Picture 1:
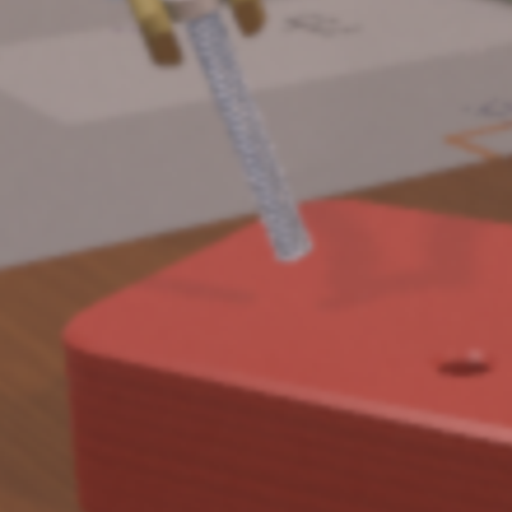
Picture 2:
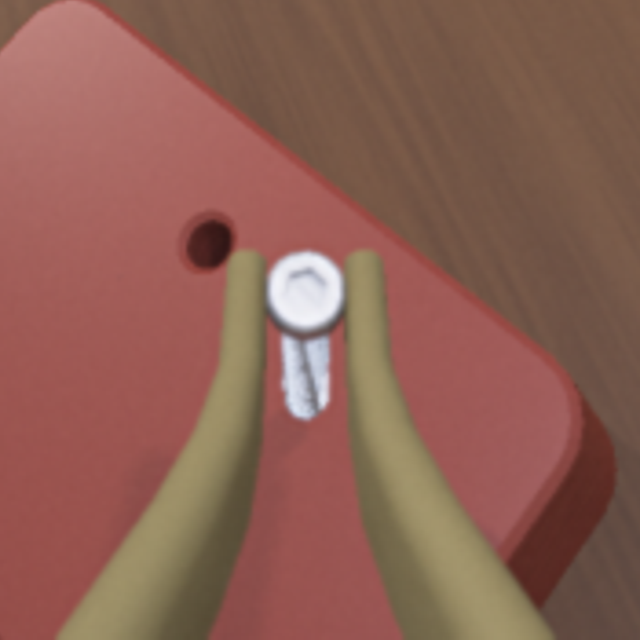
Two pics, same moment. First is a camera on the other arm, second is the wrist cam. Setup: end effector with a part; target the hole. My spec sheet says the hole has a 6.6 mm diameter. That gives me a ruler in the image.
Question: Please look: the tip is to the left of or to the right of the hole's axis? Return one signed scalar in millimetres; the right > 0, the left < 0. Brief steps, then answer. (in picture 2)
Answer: Tip at (305, 397), hole at (207, 242)
Gap along the axis ≈ 7.9 mm
Pushed straight in, it lands at (326, 414)
Its miss has a component of 123.1 px to the right
Scale that way ≈ 7.52 px/mm
Offset = 123.1 / 7.52 = 16.4 mm
So: +16.4
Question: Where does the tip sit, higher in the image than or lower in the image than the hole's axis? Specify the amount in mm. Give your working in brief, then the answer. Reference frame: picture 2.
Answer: Tip at (305, 397), hole at (207, 242)
Gap along the axis ≈ 7.9 mm
Pushed straight in, it lands at (326, 414)
Its miss has a component of 184.7 px toward the bottom of the picture
Scale that way ≈ 8.13 px/mm
Offset = 184.7 / 8.13 = 22.7 mm
So: Lower, 22.7 mm
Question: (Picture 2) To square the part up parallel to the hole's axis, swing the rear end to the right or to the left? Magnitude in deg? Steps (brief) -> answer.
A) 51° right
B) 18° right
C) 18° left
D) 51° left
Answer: Tip at (305, 397)
30 mm back along its center line: (305, 316)
If it were straight, that would be at (212, 321)
The difference has a component of 89.0 px to the right
At about 9.38 px/mm, that's 89.0 / 9.38 = 9.5 mm
Its rear end leans asin(9.5 / 30) = 18° that way, so its tip points to the left
So: C
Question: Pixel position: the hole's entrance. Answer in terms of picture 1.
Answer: (463, 362)
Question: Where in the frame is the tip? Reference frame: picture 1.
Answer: (295, 253)
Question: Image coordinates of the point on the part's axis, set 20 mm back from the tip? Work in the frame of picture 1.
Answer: (239, 114)
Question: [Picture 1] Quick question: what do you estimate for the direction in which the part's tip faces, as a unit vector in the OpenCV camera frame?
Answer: [0.31, 0.91, 0.27]
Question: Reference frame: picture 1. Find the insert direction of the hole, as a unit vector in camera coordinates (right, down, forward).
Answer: [0.01, 0.98, 0.19]
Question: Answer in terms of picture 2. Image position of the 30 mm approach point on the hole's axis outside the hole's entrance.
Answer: (113, 156)
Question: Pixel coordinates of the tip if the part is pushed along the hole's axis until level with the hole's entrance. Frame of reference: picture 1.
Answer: (297, 311)
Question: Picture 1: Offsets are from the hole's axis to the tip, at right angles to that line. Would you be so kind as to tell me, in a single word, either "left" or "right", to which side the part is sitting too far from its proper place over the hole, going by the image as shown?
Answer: left
